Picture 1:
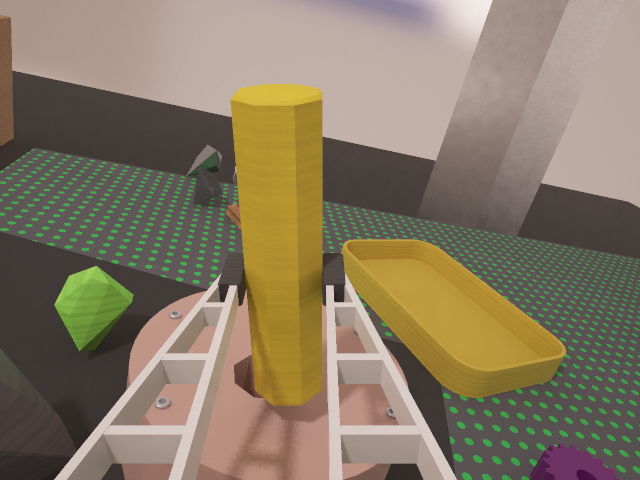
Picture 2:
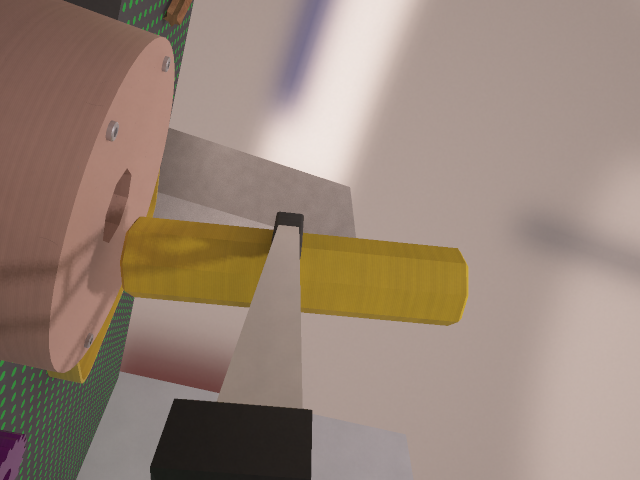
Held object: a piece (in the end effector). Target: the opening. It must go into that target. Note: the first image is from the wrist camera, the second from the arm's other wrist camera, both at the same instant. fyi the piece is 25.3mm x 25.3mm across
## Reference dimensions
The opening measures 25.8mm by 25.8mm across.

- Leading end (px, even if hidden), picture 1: (289, 382)
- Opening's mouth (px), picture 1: (264, 375)
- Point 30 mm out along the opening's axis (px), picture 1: (279, 317)
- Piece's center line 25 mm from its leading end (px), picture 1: (287, 331)
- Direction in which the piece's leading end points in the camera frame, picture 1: [0.00, 0.88, 0.47]
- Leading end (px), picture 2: (133, 256)
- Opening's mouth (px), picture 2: (117, 206)
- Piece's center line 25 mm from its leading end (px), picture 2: (208, 263)
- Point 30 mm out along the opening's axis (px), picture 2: (203, 230)
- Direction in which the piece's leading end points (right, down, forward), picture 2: [-0.99, -0.10, -0.05]
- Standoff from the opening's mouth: 11.0 mm
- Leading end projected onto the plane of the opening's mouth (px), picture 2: (99, 247)
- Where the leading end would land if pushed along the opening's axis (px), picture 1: (283, 403)

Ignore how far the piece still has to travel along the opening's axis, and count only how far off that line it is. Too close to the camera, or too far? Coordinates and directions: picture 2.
Too close.

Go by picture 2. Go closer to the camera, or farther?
Farther.

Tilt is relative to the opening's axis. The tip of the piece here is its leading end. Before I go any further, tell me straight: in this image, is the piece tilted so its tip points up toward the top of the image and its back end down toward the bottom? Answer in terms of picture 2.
No

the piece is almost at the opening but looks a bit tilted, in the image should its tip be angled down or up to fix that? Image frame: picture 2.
its tip should be angled up.

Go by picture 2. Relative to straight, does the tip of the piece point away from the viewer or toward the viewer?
away

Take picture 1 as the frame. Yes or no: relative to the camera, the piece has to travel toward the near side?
No

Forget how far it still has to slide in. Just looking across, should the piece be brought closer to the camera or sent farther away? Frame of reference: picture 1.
farther away
